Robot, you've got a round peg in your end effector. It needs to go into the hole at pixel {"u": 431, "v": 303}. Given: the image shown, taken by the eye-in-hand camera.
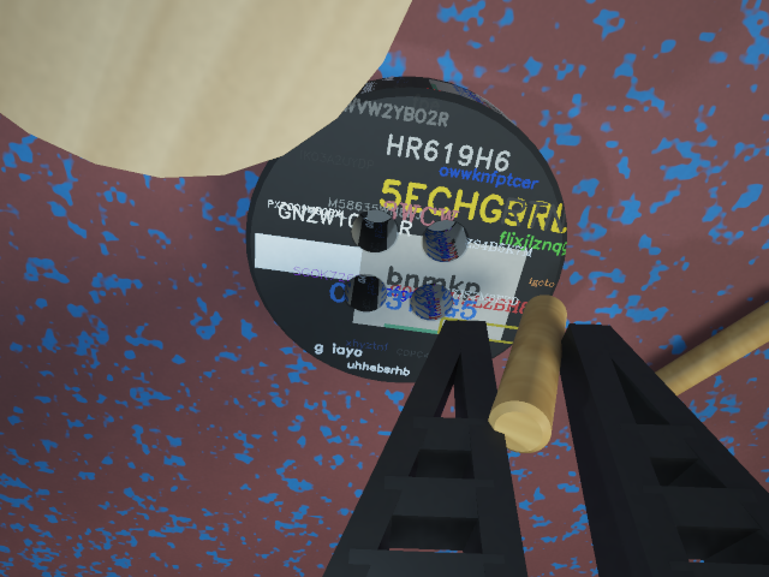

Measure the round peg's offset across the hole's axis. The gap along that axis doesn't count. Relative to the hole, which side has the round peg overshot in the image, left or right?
Right
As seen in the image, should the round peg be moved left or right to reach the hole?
Left
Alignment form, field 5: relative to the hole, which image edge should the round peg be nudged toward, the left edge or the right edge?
Left edge
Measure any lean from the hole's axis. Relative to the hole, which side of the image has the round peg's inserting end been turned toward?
Right
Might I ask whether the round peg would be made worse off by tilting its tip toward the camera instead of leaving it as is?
No
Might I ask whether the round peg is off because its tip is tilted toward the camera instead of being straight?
No
